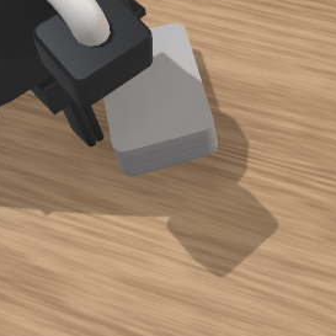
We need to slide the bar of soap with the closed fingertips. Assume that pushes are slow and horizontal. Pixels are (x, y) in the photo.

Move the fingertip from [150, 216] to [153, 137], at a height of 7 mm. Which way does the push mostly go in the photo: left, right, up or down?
up

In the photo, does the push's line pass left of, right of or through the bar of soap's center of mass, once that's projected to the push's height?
Through it

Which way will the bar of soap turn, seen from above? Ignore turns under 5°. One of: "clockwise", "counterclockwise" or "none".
none
